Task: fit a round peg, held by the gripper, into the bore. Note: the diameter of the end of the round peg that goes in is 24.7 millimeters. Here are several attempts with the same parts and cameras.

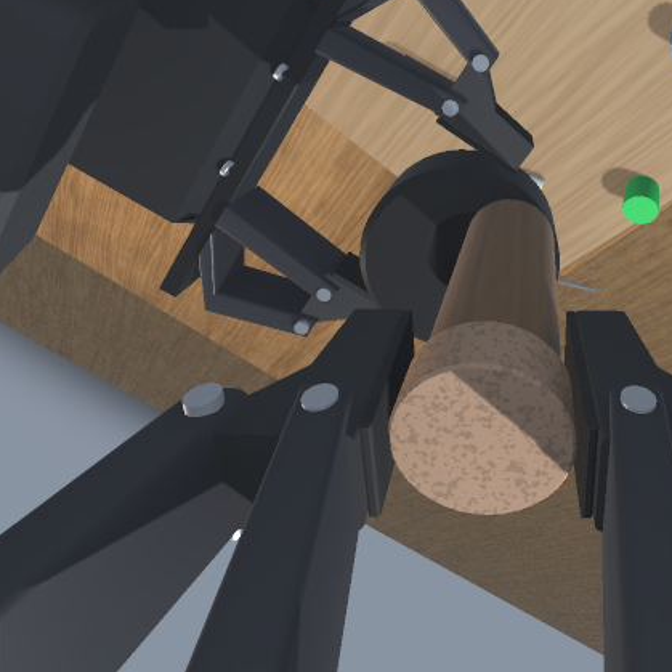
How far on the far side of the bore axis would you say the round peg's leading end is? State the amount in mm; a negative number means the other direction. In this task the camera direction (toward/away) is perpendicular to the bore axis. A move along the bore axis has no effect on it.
-6.5

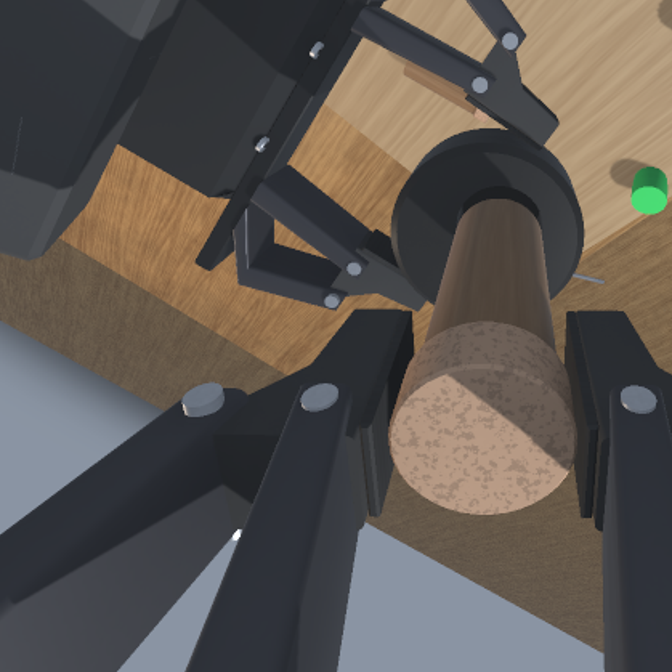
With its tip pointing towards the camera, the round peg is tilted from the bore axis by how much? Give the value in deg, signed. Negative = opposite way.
0
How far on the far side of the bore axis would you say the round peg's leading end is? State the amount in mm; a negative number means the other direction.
0.0

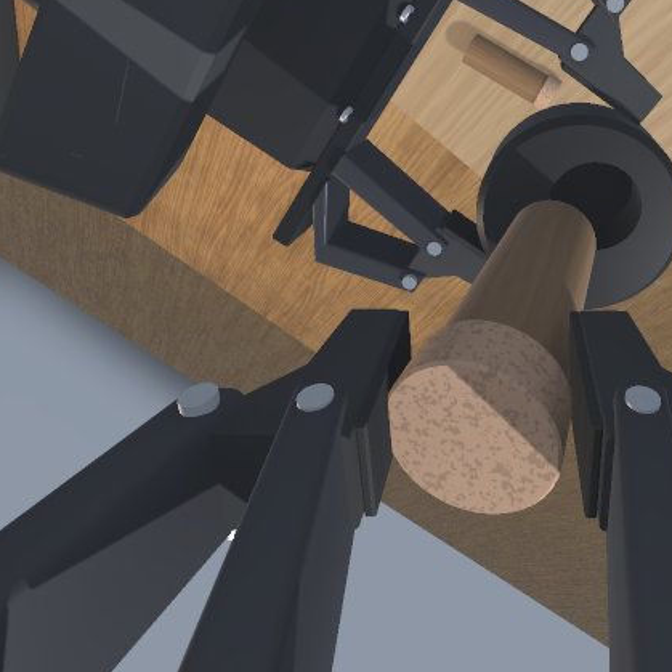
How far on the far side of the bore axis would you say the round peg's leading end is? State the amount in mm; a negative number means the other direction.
8.3

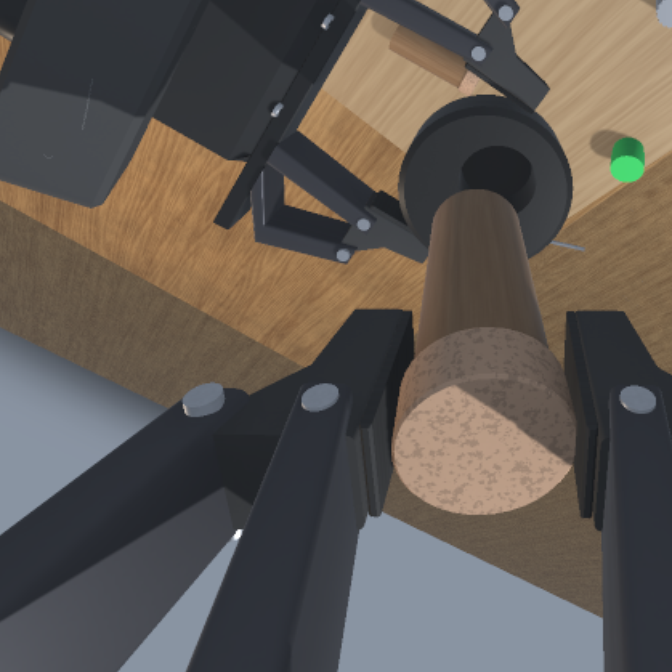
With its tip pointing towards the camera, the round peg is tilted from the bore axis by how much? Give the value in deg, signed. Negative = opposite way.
1
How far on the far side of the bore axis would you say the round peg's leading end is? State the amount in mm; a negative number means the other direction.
3.2

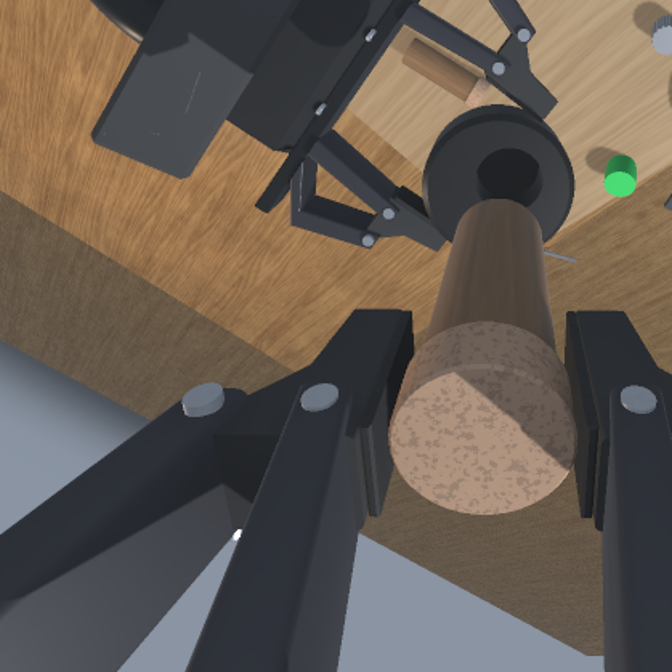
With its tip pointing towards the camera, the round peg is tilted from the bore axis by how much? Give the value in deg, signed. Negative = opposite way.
-1

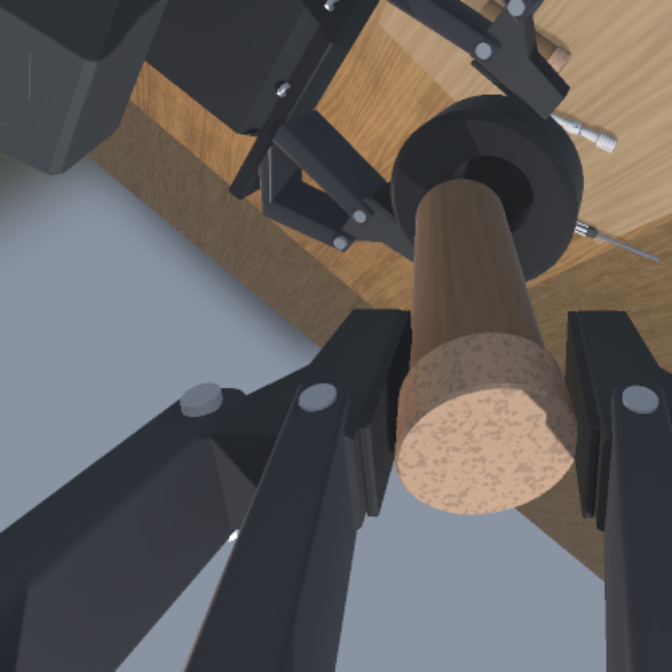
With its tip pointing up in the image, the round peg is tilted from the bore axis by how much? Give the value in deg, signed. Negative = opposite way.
2
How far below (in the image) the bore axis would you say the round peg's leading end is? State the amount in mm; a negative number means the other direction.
1.5

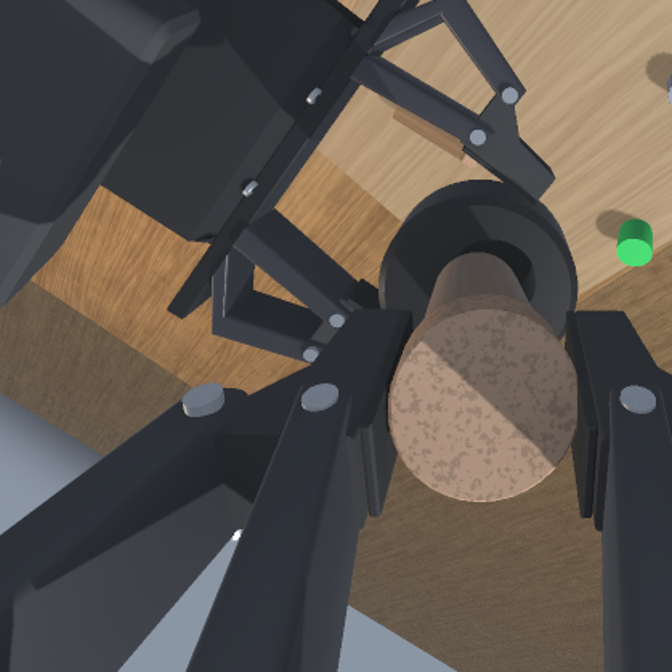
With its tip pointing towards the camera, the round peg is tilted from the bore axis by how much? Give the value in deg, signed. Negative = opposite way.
-13
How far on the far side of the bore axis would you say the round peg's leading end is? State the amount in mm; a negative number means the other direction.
3.0

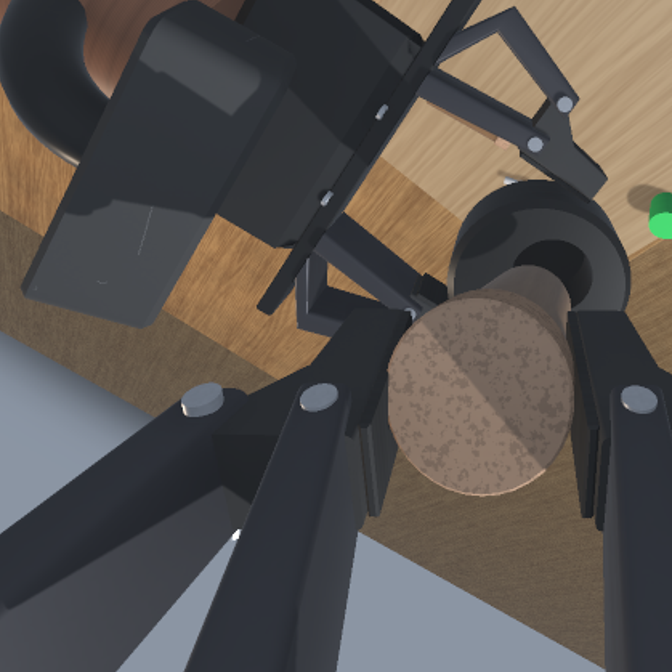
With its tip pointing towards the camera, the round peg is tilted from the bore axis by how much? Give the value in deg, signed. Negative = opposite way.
-21
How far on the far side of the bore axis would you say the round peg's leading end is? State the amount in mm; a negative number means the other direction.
0.7
